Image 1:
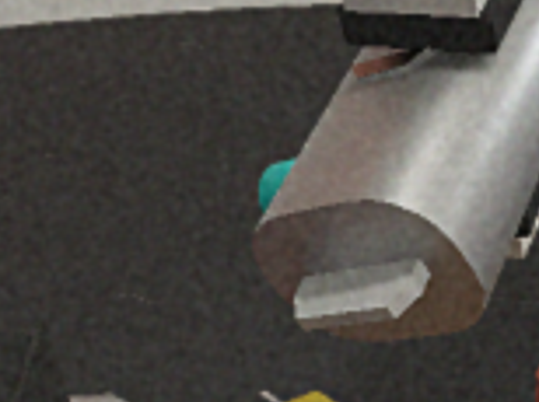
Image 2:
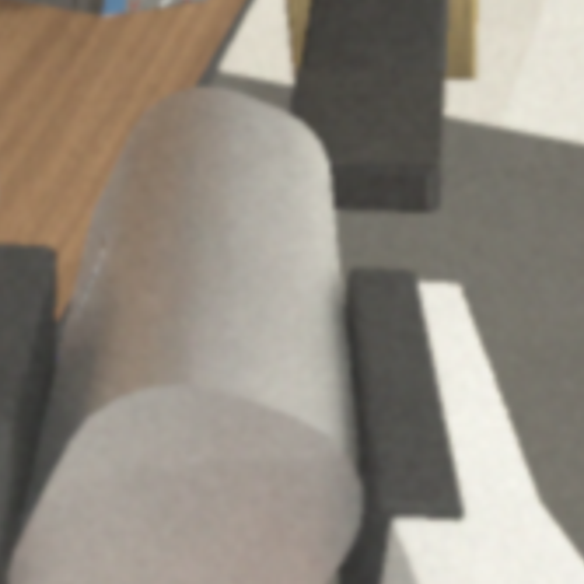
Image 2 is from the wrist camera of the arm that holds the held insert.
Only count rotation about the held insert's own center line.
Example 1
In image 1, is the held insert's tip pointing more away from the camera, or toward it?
Toward
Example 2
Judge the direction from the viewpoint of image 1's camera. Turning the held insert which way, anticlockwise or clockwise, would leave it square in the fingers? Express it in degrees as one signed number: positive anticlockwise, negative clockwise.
-21
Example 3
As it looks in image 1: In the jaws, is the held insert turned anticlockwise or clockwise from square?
Anticlockwise
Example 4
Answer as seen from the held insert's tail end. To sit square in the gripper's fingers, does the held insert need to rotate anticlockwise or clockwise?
Anticlockwise
